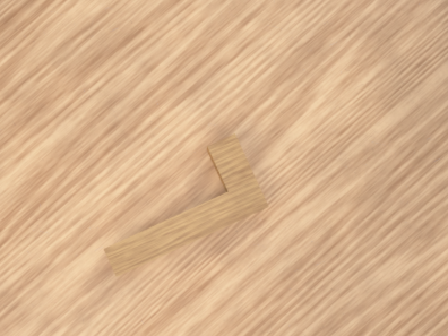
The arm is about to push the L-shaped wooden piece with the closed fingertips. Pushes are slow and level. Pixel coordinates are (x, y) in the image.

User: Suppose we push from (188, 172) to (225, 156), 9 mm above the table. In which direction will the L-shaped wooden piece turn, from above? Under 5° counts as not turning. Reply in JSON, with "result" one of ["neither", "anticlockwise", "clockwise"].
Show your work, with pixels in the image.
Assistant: In the image, it goes mostly right.
The center of mass is at (196, 212).
The push's line passes above the center of mass.
Pushing right, above the center of mass, turns it clockwise.
Answer: {"result": "clockwise"}
